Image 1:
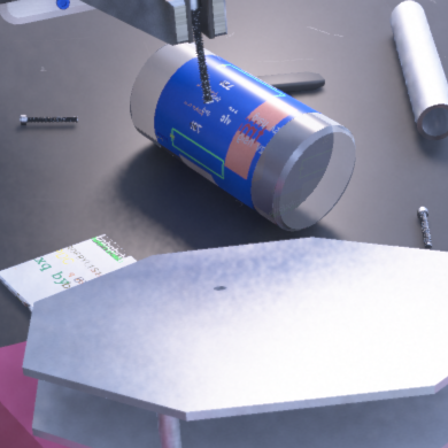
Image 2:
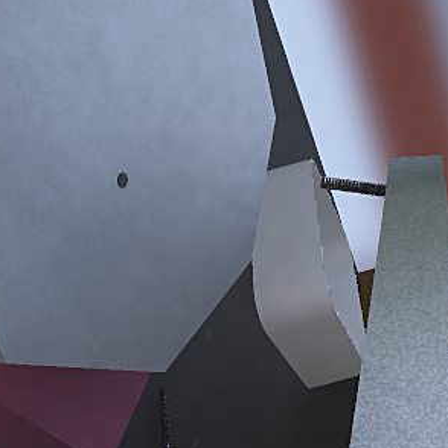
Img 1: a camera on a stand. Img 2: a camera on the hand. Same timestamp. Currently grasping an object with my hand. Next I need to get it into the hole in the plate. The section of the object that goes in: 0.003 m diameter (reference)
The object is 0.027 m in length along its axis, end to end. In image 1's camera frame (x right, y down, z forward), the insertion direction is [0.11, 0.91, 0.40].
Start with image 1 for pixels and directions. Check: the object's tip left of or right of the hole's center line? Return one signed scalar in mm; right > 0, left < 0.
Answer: +0.5
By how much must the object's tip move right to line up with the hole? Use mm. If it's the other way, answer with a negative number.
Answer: -0.5
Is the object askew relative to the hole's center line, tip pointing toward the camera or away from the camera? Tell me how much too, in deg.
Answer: toward, 4 deg
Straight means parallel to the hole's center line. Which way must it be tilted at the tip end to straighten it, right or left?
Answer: left
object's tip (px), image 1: (208, 102)
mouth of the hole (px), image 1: (220, 288)
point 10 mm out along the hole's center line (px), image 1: (217, 255)
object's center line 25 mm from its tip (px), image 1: (193, 6)
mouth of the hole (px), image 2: (122, 180)
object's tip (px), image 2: (321, 182)
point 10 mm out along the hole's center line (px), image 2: (157, 180)
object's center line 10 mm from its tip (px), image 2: (362, 187)
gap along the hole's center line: 53.2 mm
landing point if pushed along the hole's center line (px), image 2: (120, 179)
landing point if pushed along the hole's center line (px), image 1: (221, 287)
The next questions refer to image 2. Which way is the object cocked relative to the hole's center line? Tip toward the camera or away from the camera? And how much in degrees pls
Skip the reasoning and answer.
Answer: away, 1 deg
